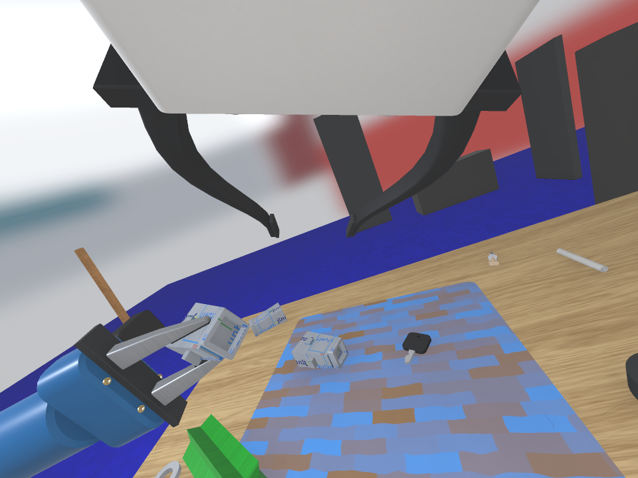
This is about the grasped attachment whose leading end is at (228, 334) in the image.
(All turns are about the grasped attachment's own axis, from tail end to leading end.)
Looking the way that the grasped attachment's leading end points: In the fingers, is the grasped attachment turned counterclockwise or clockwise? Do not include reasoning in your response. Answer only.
clockwise
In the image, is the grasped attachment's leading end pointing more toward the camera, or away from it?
toward
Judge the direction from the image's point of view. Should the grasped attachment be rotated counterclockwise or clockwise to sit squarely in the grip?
clockwise
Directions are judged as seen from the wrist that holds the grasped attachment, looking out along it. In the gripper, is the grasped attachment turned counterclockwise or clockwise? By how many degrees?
clockwise, 14°
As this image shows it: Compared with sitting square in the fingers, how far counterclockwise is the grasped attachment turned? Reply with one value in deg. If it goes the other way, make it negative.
14
